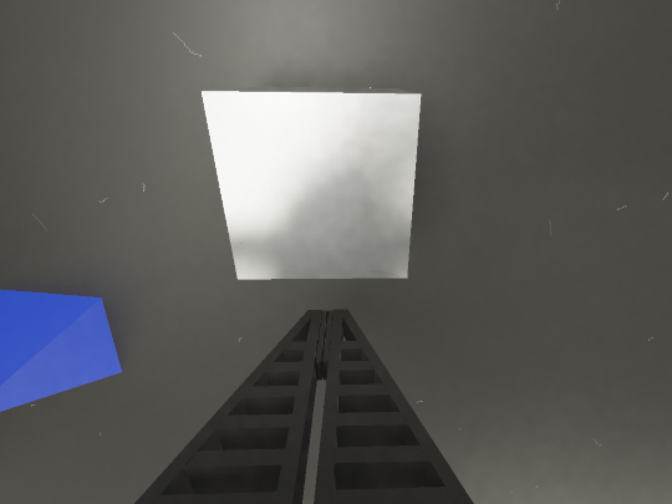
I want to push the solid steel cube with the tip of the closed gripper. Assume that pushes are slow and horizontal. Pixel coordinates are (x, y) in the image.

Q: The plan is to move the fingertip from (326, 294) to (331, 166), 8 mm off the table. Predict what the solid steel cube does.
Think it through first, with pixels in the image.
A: In the image, it goes mostly up.
The center of mass is at (326, 173). Projected to the push's height, it's at (329, 162).
The push's line passes through the center of mass.
Pushing up, through the center of mass, slides it with almost no turn.
Answer: It slides along with almost no turn.
